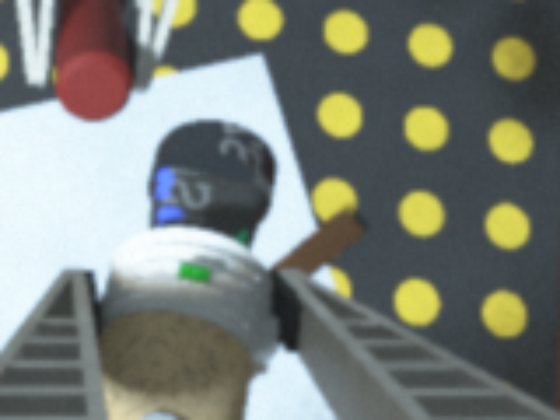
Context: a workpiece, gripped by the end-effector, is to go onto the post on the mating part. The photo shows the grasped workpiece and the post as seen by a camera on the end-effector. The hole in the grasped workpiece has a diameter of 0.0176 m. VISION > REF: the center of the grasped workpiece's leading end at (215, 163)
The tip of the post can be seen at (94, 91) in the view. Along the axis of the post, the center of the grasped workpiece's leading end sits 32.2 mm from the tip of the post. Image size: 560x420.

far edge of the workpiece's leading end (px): (224, 205)
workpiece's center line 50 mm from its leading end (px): (167, 390)
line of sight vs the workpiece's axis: 46 degrees
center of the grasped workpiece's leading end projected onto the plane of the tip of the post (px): (194, 87)
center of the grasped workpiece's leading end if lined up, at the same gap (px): (102, 168)
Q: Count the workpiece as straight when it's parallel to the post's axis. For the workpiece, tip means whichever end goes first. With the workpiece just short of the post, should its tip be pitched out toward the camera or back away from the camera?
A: Back away from the camera
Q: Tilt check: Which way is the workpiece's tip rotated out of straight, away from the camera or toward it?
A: The tip is rotated 13° toward the camera.
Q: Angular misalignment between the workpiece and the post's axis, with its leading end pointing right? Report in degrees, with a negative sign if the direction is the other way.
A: 18
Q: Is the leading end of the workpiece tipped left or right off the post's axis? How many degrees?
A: right, 18 degrees
